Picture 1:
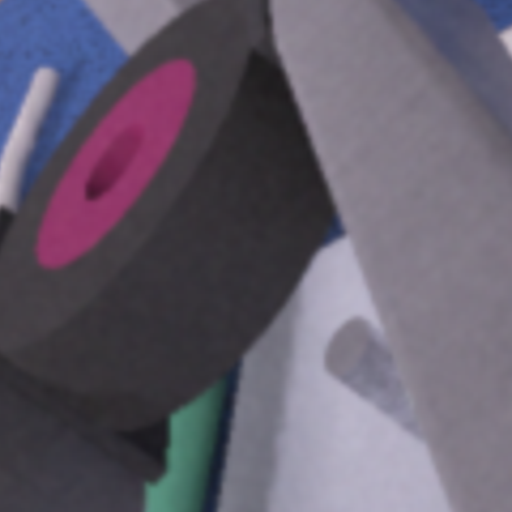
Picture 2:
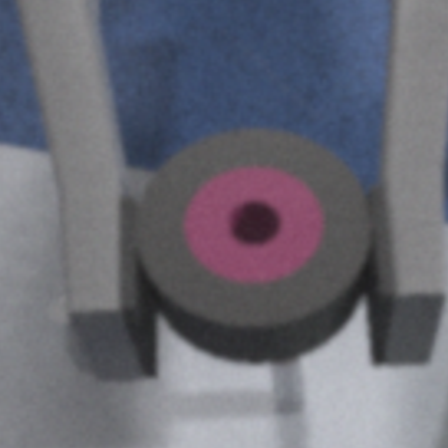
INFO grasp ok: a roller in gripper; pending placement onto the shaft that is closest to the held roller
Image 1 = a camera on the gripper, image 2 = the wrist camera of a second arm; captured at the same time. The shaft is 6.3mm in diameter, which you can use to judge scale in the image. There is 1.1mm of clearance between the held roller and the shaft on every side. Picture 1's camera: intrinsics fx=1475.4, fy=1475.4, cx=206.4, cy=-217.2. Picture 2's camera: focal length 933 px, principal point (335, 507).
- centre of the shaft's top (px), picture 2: (284, 352)
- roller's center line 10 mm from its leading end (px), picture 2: (255, 234)
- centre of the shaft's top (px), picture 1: (346, 345)
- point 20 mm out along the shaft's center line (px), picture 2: (277, 289)
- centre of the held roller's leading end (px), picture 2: (258, 270)
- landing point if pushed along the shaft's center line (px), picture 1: (374, 356)
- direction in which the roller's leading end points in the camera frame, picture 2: [-0.02, 0.34, 0.94]
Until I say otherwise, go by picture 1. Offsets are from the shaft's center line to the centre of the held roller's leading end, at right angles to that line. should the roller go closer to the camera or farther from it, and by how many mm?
farther from the camera, 5.1 mm
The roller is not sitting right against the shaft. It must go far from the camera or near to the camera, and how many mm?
Far from the camera, by 5.1 mm.
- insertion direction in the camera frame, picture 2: [0.01, 0.39, 0.92]
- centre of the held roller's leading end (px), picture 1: (223, 242)
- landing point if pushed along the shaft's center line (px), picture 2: (268, 335)
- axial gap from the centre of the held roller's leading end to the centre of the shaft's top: 19.8 mm
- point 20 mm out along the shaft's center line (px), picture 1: (197, 233)
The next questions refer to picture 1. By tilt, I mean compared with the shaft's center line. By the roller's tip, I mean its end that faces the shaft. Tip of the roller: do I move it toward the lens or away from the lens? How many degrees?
Away from the lens, 4°
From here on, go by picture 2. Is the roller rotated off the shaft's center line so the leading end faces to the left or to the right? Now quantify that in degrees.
left, 1 deg
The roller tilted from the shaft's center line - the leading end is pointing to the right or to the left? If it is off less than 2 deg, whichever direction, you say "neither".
neither
